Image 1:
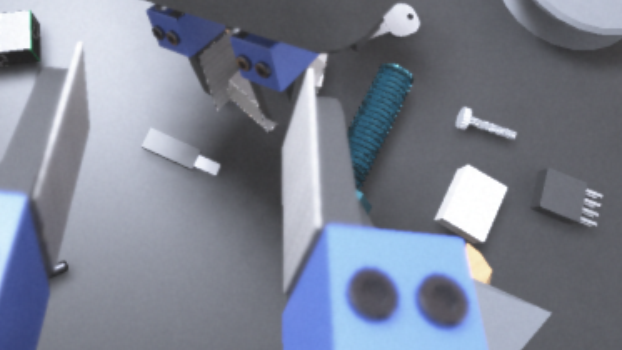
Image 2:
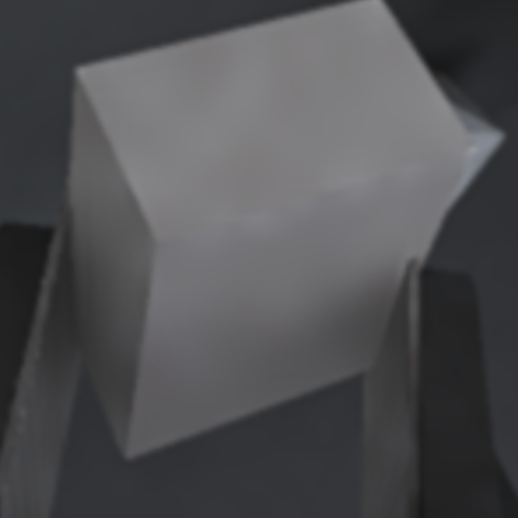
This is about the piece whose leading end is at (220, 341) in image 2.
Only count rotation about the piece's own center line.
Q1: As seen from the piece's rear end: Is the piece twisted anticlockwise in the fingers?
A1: Yes

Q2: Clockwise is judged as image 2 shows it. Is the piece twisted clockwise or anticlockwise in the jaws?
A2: Anticlockwise
